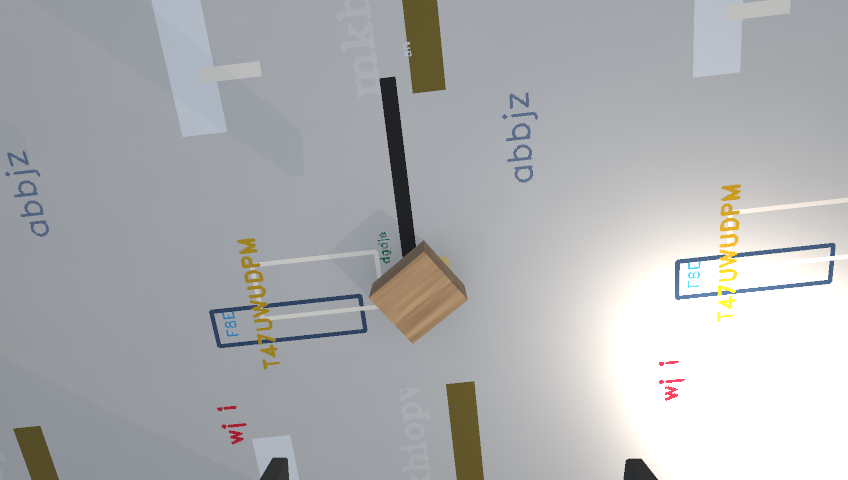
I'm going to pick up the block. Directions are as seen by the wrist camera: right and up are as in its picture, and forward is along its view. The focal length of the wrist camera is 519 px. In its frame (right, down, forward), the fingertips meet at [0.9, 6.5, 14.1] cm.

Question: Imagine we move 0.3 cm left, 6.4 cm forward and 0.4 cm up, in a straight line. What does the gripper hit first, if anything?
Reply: Nothing

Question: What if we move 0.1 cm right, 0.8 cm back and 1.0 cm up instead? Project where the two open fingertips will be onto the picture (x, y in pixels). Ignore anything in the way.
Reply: [283, 454] and [638, 456]

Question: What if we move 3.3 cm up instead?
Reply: [289, 356] and [623, 357]

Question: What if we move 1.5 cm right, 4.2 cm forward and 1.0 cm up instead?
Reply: [361, 394] and [618, 395]
